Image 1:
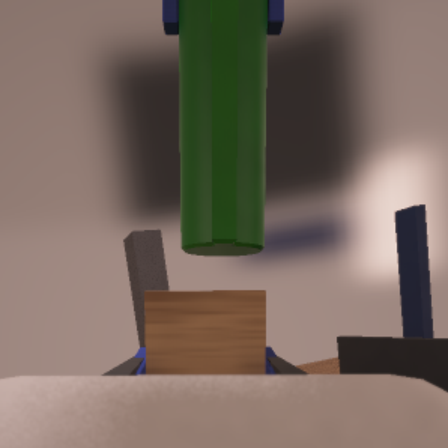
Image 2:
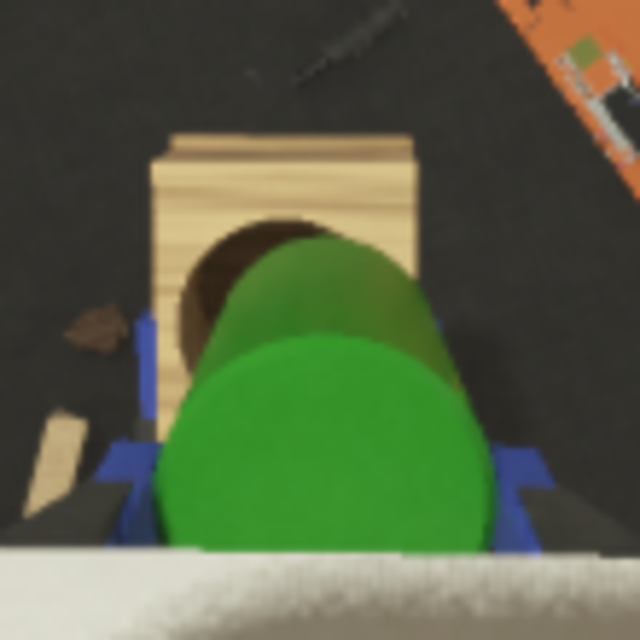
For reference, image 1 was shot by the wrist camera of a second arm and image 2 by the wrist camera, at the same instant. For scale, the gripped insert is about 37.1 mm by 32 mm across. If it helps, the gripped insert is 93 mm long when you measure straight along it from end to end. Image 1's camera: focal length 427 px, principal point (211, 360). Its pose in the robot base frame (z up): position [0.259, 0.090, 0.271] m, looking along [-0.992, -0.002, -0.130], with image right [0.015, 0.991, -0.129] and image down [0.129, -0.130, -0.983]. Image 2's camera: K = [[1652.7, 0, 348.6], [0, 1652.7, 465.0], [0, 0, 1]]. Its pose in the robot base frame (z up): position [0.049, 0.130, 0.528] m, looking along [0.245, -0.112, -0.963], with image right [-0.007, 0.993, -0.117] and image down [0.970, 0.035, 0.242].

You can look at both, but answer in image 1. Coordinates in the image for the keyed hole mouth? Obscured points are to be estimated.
(205, 293)
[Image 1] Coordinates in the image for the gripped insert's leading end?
(222, 251)
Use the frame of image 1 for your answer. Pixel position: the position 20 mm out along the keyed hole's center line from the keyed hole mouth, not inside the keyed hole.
(205, 240)
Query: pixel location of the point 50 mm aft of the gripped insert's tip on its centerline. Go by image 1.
(222, 113)
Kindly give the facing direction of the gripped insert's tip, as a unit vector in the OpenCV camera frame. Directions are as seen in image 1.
[0.00, 0.99, 0.12]
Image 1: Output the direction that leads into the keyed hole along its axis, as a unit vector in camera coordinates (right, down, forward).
[0.00, 0.99, 0.12]
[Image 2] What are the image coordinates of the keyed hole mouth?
(284, 327)
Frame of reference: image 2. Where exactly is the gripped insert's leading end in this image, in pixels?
(326, 344)
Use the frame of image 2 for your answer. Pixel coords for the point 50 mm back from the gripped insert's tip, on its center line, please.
(326, 413)
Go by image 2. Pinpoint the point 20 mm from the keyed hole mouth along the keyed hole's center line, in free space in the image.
(281, 349)
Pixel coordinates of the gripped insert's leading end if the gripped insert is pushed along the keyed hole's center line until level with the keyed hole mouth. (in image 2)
(327, 328)
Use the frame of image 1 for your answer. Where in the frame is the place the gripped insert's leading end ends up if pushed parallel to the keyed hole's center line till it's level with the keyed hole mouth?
(222, 293)
